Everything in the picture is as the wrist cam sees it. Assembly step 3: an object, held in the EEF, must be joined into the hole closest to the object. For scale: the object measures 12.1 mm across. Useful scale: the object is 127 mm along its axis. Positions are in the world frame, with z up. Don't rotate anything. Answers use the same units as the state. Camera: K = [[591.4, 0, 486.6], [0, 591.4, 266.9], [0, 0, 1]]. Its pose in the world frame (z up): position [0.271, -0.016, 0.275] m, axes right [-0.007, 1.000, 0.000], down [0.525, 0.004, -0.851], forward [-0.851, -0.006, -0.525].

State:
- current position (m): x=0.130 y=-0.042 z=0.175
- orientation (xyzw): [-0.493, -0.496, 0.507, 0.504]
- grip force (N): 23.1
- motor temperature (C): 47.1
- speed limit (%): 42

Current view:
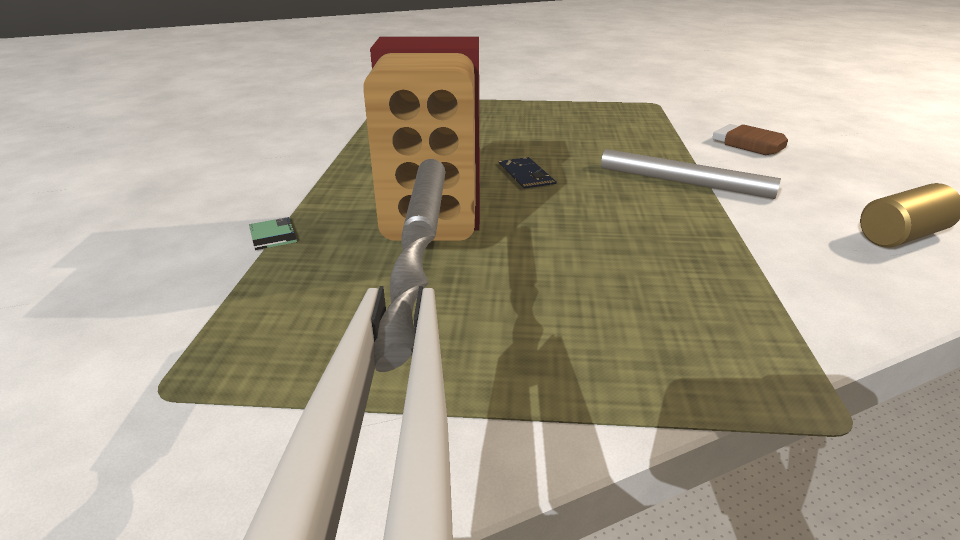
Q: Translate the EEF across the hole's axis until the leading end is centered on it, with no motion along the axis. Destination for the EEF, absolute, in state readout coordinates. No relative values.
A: x=0.130 y=-0.039 z=0.175

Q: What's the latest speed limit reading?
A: 42%
